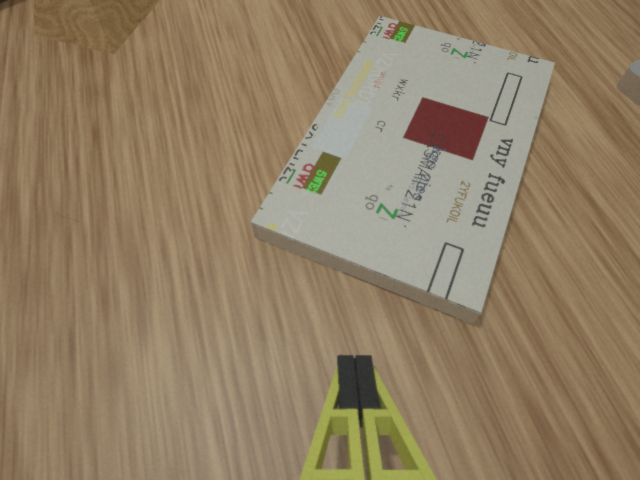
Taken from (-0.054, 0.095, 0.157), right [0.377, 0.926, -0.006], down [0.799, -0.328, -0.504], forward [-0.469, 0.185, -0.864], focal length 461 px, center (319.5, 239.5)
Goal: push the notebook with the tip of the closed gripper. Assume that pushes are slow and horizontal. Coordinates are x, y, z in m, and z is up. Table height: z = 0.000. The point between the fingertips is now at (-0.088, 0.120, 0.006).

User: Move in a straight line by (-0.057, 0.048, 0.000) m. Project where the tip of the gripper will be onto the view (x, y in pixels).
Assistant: (403, 187)

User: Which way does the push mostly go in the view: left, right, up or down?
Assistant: up

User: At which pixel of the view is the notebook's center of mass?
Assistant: (417, 142)

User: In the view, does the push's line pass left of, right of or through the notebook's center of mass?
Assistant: Through it

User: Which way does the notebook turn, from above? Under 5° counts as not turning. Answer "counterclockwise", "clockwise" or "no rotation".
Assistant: no rotation

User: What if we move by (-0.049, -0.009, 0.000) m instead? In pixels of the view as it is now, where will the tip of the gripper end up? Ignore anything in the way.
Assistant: (277, 251)

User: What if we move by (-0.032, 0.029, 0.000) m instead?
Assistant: (390, 255)
